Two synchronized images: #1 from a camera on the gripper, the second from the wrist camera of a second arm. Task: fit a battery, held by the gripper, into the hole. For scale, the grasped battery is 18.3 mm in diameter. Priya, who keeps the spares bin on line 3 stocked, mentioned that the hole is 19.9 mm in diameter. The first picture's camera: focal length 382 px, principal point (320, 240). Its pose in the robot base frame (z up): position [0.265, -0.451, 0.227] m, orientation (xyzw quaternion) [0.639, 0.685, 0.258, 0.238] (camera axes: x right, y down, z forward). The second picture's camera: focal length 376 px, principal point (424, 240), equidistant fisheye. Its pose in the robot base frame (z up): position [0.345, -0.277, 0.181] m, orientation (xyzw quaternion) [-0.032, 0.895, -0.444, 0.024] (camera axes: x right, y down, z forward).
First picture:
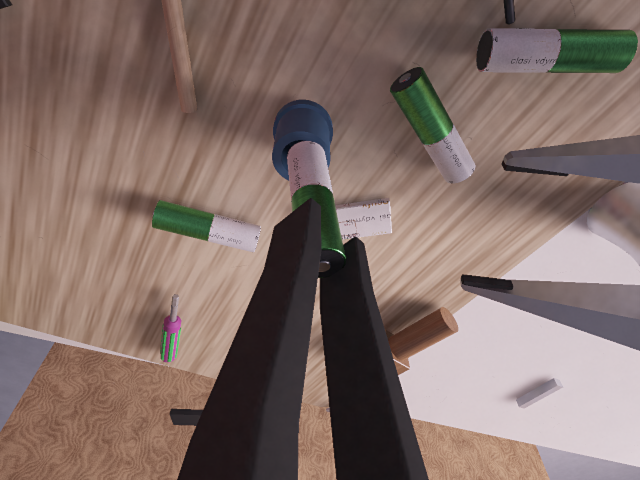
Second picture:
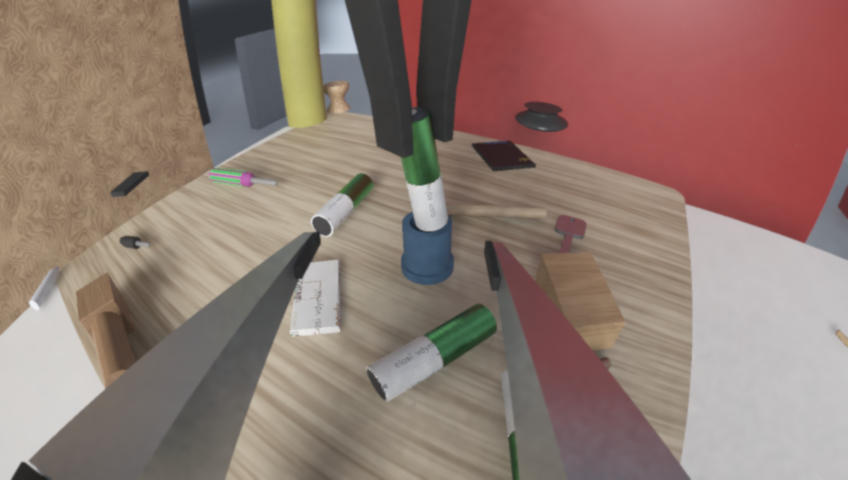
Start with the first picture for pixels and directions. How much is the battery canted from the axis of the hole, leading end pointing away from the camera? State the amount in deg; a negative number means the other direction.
-8
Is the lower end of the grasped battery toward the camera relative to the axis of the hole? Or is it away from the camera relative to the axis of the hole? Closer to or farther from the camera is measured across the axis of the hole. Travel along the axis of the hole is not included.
toward
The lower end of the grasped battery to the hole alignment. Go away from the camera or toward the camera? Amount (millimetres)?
3 mm away
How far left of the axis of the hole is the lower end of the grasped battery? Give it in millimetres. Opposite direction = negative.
-2
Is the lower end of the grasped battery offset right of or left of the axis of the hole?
right
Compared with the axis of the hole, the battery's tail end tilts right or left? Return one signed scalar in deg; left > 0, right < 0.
-7
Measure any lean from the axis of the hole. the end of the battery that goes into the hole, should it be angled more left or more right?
right
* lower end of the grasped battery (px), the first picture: (306, 156)
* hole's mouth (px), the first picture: (301, 158)
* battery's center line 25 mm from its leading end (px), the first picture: (311, 191)
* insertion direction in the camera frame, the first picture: [0.00, -0.66, 0.75]
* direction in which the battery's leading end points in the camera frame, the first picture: [-0.11, -0.75, 0.65]
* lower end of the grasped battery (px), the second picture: (431, 220)
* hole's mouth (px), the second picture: (426, 222)
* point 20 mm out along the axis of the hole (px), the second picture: (426, 191)
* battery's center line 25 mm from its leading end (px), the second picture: (424, 184)
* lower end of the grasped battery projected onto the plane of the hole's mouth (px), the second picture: (431, 224)
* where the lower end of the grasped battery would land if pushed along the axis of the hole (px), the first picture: (306, 153)
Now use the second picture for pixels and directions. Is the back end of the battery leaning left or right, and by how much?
Left, 8°
